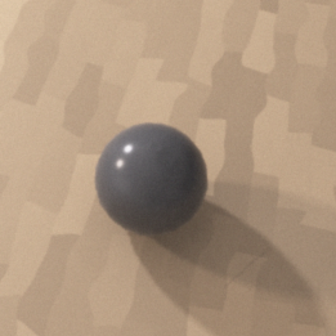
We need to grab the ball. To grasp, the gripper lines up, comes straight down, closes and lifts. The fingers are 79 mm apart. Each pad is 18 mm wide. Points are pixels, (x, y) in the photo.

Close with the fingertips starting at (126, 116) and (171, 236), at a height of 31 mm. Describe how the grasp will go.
It's held firmly, and lifts cleanly.
